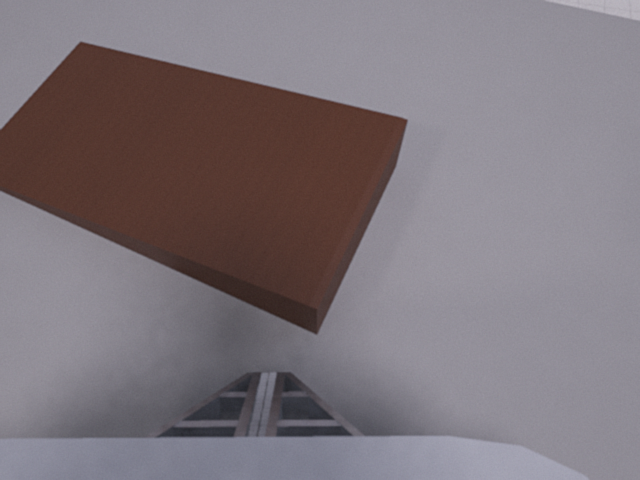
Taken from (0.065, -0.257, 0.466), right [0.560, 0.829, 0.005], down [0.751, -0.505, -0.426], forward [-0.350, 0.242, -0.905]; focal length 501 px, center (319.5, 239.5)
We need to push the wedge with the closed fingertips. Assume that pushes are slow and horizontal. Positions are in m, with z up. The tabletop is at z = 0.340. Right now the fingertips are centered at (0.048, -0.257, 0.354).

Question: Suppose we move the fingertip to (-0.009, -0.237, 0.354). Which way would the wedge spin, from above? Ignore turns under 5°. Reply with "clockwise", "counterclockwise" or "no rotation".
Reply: counterclockwise
